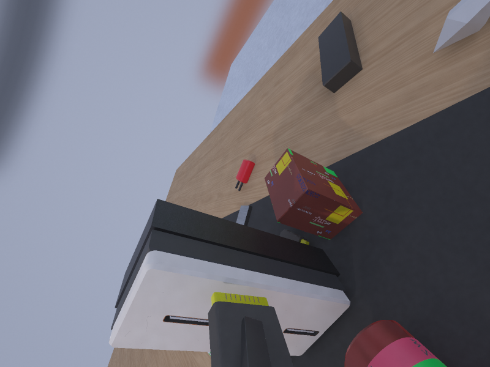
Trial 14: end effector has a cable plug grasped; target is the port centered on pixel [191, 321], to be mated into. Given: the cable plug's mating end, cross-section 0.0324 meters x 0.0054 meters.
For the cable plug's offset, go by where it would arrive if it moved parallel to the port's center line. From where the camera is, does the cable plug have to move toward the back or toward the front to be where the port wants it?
back
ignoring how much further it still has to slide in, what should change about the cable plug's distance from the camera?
make it farther
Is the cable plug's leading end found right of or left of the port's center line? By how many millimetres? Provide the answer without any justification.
Right, 28.5 mm
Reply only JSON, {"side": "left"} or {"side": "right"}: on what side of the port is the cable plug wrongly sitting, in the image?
{"side": "right"}
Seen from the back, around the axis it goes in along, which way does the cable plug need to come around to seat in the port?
Clockwise
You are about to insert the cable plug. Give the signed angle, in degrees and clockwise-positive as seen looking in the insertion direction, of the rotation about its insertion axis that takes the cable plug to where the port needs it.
+4°
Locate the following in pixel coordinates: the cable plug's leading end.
[239, 297]
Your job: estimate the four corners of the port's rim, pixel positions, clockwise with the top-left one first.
[166, 315], [218, 320], [214, 326], [162, 321]
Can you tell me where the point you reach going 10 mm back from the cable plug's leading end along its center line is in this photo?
[243, 315]
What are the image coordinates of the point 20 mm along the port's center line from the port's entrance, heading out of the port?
[191, 358]
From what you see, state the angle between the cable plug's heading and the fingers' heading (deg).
14 degrees
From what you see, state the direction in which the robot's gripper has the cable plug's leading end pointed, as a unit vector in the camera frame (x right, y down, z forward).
[-0.20, -0.47, 0.86]
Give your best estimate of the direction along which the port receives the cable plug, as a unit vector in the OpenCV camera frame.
[-0.21, -0.47, 0.86]
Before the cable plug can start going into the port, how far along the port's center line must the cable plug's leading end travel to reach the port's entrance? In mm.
6.6 mm
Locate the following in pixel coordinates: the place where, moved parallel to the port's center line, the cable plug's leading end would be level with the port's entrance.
[237, 287]
